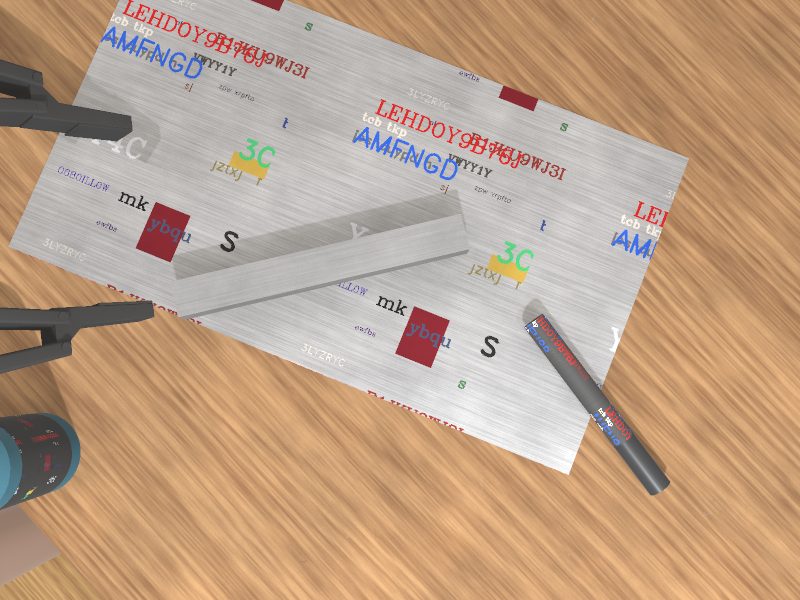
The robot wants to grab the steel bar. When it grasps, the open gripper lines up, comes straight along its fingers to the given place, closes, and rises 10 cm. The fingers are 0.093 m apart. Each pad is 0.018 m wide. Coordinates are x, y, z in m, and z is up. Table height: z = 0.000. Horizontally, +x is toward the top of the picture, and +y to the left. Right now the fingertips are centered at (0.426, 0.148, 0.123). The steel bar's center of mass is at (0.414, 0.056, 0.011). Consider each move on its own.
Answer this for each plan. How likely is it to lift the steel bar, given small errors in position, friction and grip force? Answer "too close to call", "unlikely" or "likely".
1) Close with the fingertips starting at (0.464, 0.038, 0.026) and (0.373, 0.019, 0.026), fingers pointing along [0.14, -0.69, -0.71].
too close to call
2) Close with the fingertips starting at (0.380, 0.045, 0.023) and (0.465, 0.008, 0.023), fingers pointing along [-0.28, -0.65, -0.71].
unlikely
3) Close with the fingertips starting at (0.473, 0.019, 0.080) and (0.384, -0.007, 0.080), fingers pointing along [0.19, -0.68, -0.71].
unlikely
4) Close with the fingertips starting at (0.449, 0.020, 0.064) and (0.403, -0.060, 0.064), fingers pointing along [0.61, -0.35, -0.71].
unlikely
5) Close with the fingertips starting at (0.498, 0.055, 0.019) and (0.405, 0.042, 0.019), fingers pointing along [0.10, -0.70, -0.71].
unlikely
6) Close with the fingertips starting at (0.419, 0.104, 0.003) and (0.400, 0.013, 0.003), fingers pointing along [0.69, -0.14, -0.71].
unlikely
